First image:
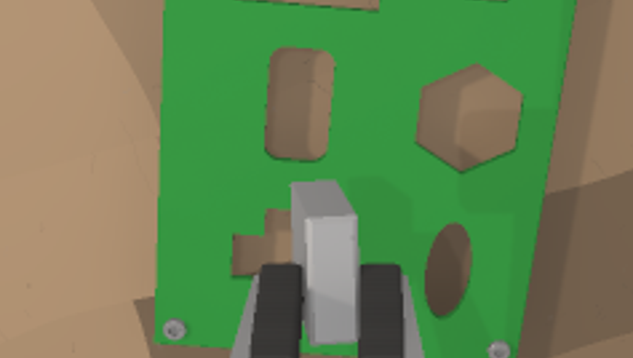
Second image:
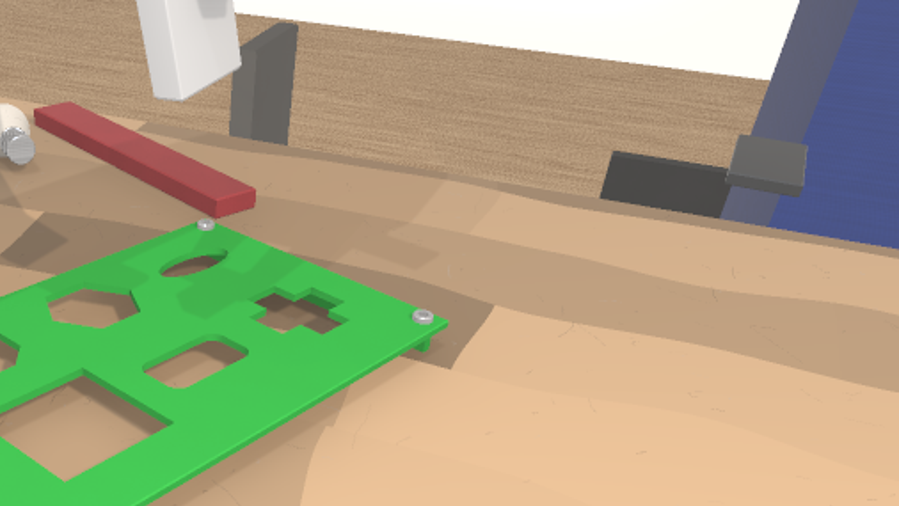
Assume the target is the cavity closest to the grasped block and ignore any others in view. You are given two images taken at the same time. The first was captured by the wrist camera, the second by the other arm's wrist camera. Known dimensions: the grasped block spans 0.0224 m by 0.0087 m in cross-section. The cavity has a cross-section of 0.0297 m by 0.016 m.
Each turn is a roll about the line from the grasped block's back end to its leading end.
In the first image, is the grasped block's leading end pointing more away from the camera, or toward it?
Away
